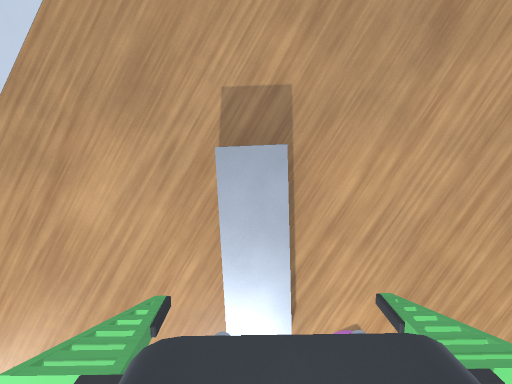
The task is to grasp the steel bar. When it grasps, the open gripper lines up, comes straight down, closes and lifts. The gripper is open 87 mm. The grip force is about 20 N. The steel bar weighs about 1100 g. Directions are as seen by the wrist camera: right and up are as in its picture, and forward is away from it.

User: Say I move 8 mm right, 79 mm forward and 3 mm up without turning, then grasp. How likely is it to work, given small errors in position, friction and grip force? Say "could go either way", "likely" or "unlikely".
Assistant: likely
